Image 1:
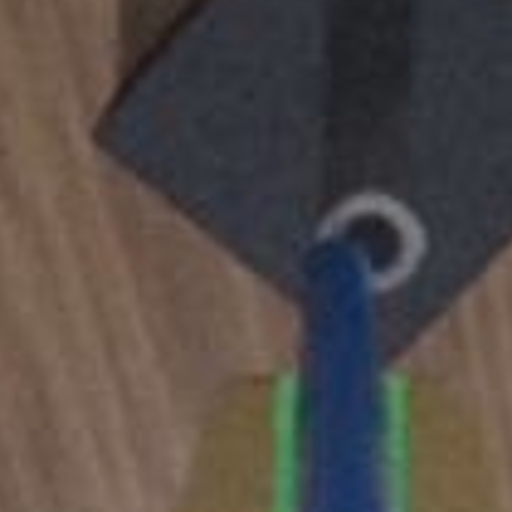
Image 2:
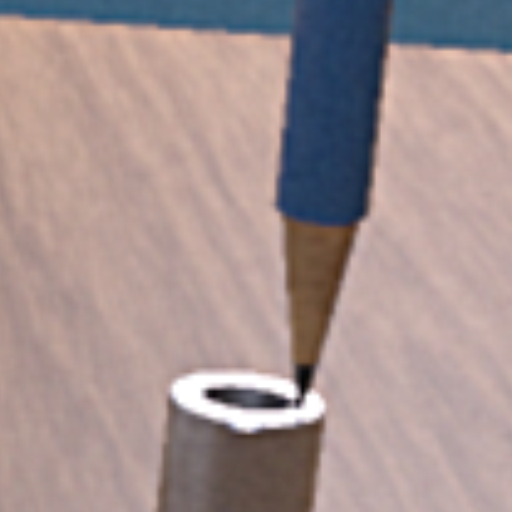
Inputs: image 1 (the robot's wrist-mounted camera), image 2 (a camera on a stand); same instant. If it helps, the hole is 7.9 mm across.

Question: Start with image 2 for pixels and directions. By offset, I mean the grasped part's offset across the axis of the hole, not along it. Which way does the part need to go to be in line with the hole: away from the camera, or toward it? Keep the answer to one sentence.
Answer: It needs to go away from the camera.

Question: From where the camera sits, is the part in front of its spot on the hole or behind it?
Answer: in front

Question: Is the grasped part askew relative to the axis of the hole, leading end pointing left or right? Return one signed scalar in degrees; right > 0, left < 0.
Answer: 1

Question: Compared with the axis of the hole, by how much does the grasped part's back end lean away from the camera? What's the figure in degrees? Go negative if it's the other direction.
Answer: -6

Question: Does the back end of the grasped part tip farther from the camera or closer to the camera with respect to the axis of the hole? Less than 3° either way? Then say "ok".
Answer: closer

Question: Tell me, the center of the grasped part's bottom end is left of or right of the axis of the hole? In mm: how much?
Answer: right, 4.1 mm

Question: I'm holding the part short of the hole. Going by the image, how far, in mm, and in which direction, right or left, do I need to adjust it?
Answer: 4.1 mm, left

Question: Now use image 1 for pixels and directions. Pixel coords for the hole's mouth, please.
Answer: [370, 243]

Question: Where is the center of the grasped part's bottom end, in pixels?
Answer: [334, 230]

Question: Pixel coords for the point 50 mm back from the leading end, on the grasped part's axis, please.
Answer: [338, 367]

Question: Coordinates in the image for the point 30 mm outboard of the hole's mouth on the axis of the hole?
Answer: [373, 348]

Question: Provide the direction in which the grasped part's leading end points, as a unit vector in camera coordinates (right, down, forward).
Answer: [-0.01, -0.31, 0.95]

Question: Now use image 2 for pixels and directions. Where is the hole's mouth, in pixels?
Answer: [248, 398]

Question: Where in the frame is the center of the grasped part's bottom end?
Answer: [300, 409]

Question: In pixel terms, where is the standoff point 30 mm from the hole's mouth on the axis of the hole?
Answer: [293, 25]

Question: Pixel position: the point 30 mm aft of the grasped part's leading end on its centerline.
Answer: [339, 44]

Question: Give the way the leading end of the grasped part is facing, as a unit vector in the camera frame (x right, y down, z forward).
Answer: [-0.05, 0.92, 0.39]

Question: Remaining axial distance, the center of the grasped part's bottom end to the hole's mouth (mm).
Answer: 0.2 mm

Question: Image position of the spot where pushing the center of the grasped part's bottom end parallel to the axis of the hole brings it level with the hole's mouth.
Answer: [299, 411]

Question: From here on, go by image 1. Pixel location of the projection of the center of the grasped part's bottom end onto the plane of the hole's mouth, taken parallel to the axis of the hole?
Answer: [334, 230]
